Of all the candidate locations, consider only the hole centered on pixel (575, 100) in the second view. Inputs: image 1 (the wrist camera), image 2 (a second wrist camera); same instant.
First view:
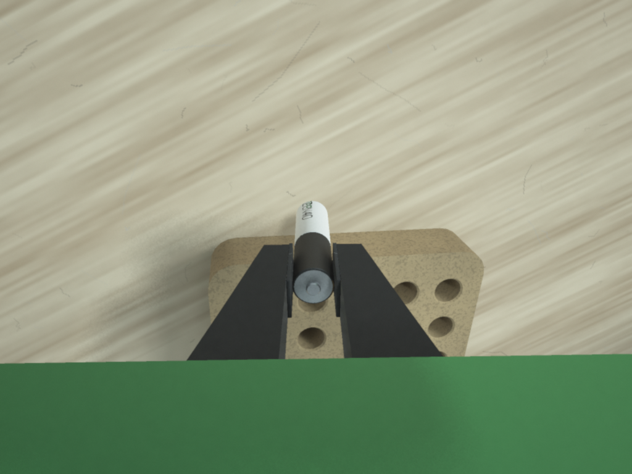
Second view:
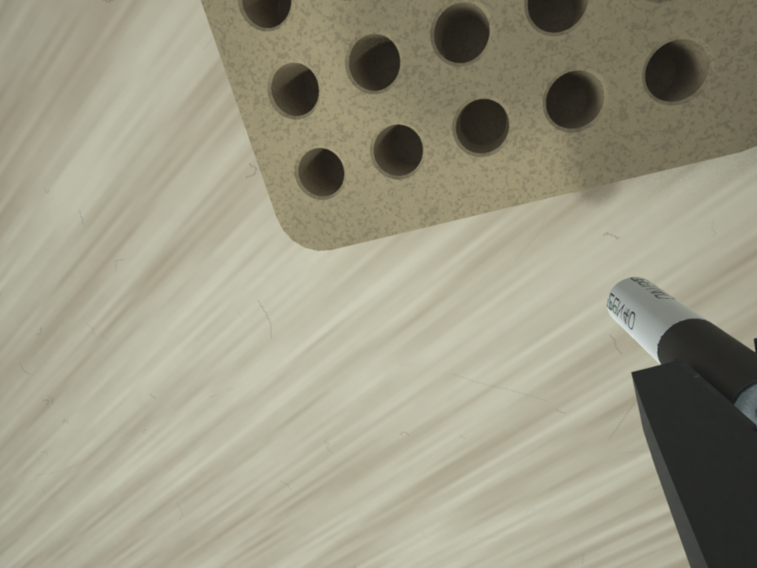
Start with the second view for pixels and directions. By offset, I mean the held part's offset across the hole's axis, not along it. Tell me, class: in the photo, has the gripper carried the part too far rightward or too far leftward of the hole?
It has carried it too far rightward.
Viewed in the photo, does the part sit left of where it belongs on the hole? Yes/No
No
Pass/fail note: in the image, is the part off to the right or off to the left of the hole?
Off to the right
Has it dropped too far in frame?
Yes
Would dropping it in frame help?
No
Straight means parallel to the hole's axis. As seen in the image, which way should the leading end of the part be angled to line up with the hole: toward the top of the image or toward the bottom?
top
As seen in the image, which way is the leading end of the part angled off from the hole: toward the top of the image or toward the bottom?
bottom
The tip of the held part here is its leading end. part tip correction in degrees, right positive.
8.2
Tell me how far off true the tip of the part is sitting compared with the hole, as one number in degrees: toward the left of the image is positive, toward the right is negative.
8.2°
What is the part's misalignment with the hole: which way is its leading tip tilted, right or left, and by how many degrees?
Left, 8.2 degrees
